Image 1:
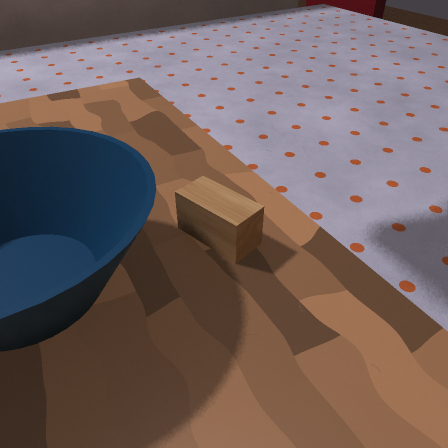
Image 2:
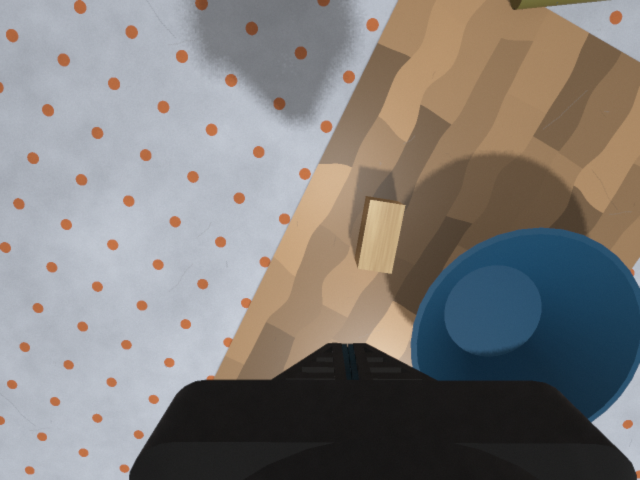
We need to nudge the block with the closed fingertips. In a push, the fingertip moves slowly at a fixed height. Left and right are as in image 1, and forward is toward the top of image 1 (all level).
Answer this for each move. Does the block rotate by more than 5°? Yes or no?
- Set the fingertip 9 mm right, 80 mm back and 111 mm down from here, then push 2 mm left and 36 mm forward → Yes
